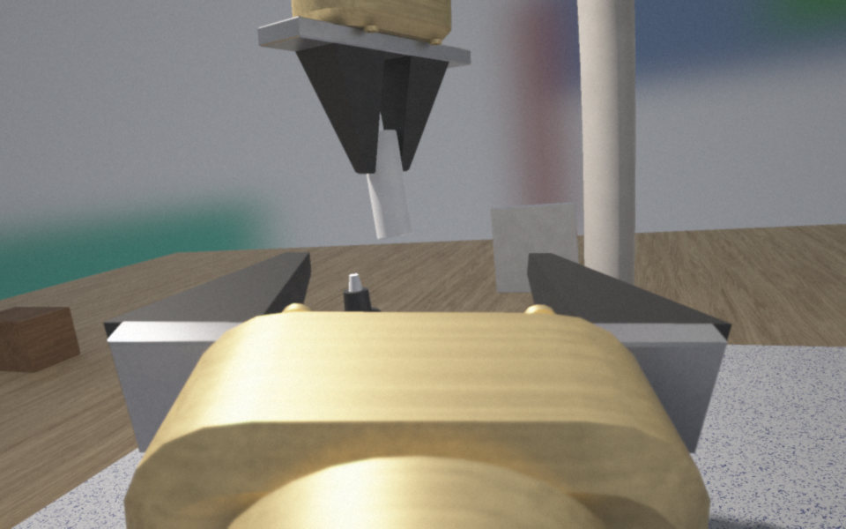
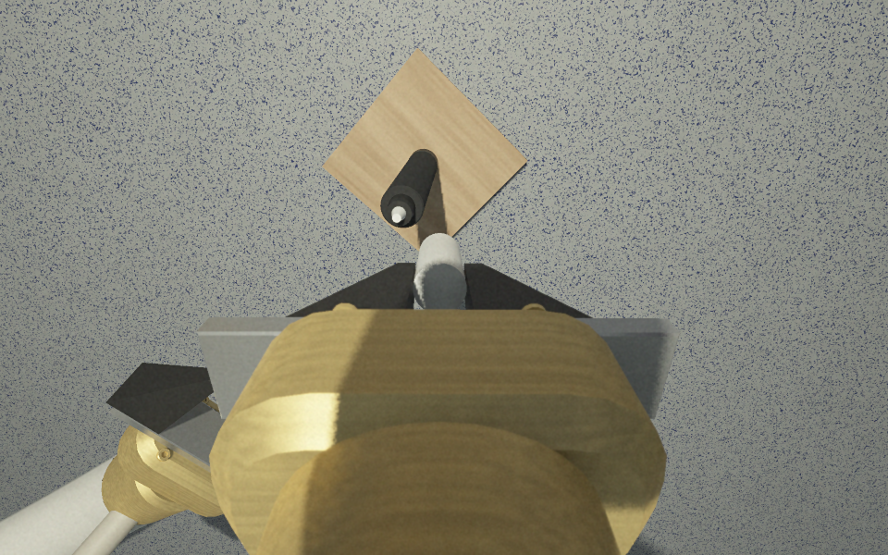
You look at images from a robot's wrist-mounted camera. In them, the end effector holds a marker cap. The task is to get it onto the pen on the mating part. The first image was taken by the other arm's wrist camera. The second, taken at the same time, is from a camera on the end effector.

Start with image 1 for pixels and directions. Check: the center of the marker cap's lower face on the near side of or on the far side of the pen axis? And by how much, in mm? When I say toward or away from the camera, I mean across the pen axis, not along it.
5.2 mm to the far side

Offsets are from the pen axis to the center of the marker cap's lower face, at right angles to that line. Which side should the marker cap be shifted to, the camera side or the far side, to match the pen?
The camera side, 5.2 mm.

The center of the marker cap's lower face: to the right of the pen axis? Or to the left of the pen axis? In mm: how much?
17.7 mm right

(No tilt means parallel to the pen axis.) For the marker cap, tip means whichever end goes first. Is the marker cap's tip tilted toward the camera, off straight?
Yes.
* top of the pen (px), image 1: [353, 274]
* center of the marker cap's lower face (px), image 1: [395, 236]
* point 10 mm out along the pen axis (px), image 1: [350, 249]
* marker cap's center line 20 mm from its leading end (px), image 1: [386, 185]
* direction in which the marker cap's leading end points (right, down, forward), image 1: [0.16, 0.98, 0.08]
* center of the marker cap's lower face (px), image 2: [439, 253]
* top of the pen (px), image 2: [396, 218]
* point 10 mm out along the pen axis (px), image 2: [392, 226]
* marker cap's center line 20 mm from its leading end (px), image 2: [439, 268]
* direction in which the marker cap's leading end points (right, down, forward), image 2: [-0.01, -0.29, 0.96]
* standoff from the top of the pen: 12.2 mm
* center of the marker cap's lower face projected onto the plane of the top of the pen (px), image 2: [441, 241]
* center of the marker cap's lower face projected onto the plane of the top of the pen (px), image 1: [398, 266]

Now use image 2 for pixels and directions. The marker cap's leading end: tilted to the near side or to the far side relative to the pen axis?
far side

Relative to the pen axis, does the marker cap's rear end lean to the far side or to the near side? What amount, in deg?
8° to the near side
